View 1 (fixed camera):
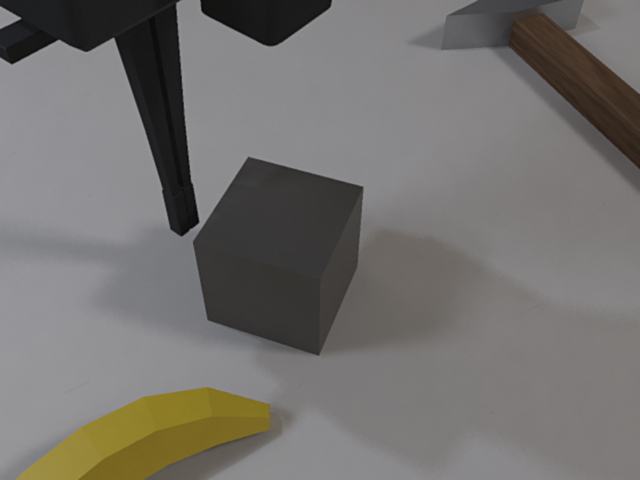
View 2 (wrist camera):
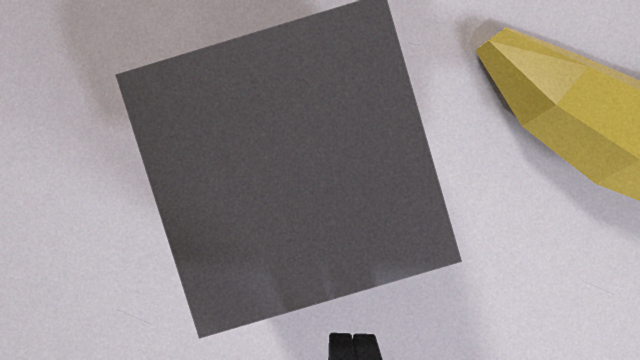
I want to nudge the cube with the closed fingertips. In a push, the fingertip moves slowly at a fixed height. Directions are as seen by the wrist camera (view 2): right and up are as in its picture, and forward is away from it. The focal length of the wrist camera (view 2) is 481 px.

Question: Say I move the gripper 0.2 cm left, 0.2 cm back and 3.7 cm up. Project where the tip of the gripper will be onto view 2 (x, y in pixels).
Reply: (343, 211)

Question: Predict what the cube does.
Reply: It slides, and turns counterclockwise by about 10° (seen from above).

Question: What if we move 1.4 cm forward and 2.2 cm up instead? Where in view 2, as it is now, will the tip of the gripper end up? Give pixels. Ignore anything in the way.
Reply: (348, 258)

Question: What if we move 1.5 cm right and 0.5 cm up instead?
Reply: (406, 328)

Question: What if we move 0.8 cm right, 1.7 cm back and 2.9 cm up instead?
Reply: (391, 248)
